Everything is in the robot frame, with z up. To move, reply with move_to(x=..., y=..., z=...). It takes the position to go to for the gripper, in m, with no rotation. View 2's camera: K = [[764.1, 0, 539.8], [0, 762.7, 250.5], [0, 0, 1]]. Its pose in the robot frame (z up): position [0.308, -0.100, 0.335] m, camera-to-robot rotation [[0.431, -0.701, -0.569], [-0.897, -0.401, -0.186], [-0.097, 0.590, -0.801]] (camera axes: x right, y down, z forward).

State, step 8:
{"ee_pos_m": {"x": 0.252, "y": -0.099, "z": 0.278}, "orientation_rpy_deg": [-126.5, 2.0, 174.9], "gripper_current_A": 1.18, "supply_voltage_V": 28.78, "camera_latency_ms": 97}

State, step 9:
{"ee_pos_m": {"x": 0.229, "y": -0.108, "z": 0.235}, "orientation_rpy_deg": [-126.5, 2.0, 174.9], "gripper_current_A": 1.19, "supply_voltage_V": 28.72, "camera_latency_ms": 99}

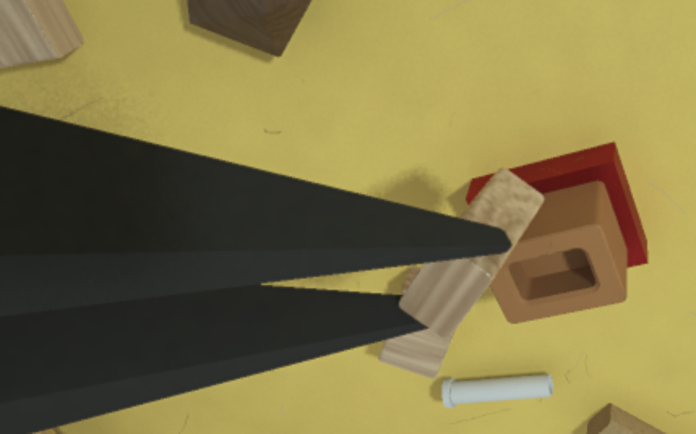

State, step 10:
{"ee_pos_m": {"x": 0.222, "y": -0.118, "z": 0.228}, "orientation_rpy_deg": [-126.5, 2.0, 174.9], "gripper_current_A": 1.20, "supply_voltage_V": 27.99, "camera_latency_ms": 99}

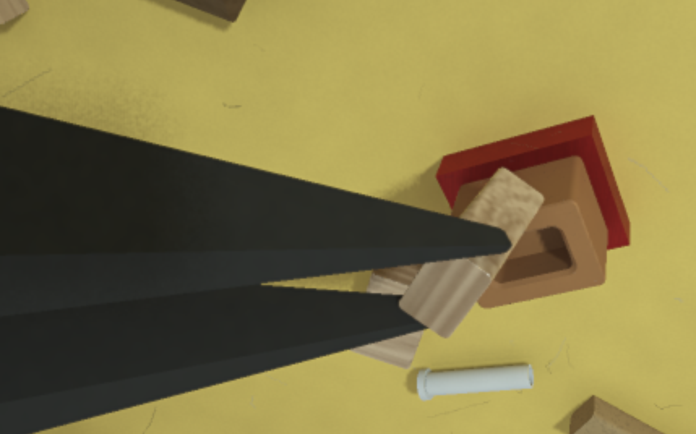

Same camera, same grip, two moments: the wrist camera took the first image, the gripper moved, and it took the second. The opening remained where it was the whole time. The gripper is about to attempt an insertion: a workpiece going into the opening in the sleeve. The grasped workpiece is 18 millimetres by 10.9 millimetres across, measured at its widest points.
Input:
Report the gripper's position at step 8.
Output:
{"x": 0.252, "y": -0.099, "z": 0.278}
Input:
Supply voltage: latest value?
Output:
27.99 V
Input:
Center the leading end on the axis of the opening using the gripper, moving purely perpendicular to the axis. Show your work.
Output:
Now at {"x": 0.222, "y": -0.118, "z": 0.228}
Move by {"x": -0.011, "y": -0.010, "z": 0.000}
x: 0.222 - 0.011 = 0.211
y: -0.118 - 0.010 = -0.128
z: 0.228 + 0.000 = 0.228
=> move_to(x=0.211, y=-0.128, z=0.228)
